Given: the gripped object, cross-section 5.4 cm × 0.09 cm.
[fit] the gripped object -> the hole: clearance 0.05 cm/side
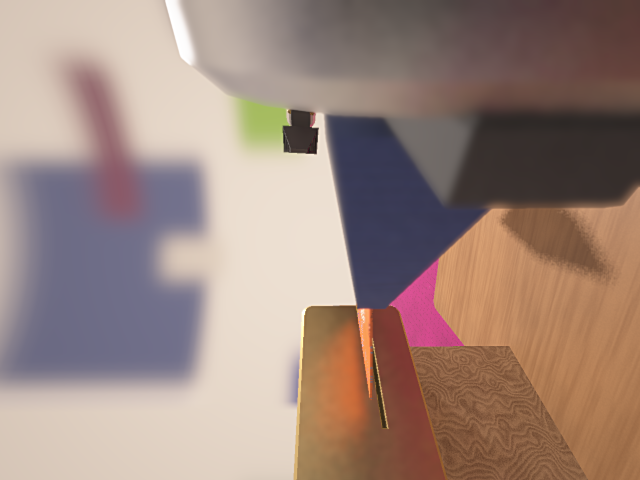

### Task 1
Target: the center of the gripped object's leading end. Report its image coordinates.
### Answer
x=362, y=345
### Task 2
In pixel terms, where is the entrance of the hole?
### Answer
x=374, y=365
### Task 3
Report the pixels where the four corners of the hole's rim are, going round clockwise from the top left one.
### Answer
x=365, y=321, x=368, y=321, x=386, y=426, x=382, y=426
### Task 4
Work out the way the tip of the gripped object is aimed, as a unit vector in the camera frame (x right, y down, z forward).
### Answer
[0.11, 0.83, 0.55]
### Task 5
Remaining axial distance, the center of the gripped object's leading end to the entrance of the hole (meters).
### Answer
0.010 m
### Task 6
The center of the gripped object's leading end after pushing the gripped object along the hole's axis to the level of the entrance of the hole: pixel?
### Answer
x=360, y=355
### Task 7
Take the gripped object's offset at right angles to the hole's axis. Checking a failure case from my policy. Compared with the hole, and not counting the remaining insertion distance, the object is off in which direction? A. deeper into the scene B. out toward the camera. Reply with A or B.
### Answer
A
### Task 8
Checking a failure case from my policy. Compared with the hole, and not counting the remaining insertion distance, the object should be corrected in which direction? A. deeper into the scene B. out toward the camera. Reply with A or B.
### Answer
B
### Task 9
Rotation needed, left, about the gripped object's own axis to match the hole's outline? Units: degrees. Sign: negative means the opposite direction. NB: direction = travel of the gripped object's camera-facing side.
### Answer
0.0
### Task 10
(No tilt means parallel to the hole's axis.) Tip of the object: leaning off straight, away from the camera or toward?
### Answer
Toward
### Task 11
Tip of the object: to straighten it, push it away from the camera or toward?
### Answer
Away
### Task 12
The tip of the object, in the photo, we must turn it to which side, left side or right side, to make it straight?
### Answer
left
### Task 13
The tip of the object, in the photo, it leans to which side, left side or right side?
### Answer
right
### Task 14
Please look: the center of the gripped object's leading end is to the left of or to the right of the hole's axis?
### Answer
Left
